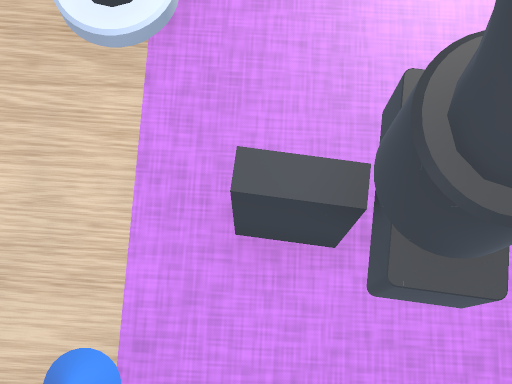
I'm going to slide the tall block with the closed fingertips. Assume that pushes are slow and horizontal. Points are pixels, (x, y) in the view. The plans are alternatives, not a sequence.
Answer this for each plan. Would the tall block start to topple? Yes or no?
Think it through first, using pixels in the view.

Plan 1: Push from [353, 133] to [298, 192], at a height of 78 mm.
Center of mass: [293, 204]
The push is 78 mm up, and the edge of the base is 14 mm past the center of mass.
Tipping takes table friction over about 0.2, and most tables have more.
Answer: Yes

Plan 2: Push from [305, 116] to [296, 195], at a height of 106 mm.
Center of mass: [293, 204]
The push is 106 mm up, and the edge of the base is 12 mm past the center of mass.
Tipping takes table friction over about 0.1, and most tables have more.
Answer: Yes
